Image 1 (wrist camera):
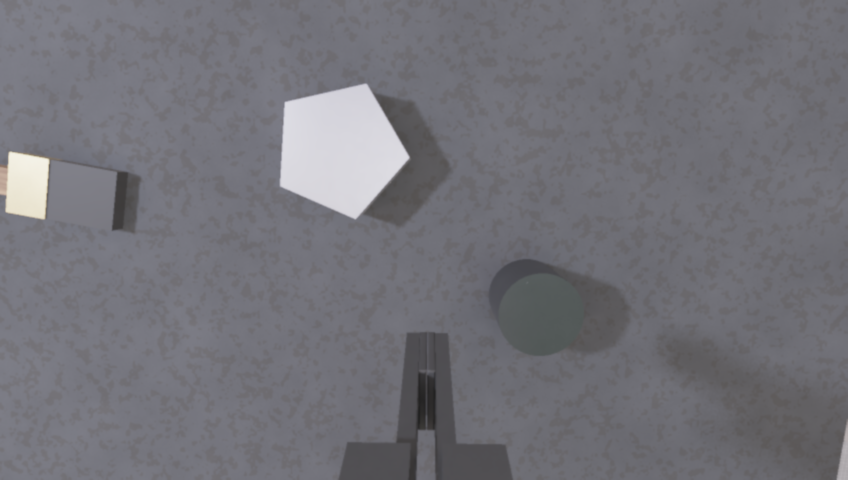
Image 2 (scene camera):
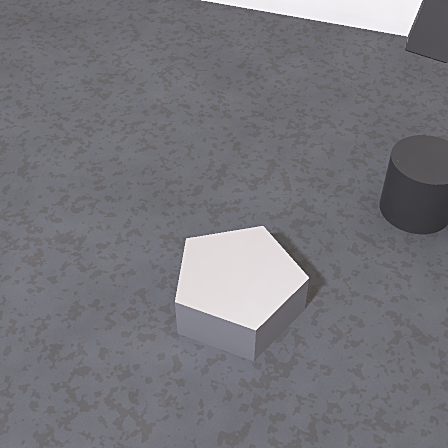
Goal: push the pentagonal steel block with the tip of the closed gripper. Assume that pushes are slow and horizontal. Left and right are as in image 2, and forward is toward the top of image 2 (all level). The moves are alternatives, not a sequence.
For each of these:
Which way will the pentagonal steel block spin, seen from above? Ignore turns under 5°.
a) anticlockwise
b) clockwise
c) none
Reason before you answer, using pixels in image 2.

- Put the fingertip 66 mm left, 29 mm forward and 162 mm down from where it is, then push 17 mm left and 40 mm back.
Center of mass: [237, 289]
Path: [271, 233] to [249, 277]
The line of the push goes through the center of mass.
That leaves almost no lever to turn it.
Answer: c

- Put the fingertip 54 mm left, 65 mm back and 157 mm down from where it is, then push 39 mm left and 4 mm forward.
Center of mass: [237, 289]
Path: [301, 343] to [235, 337]
Looking along the push, its line passes 33 mm left of the center of mass.
Pushing on the left turns it clockwise.
Answer: b
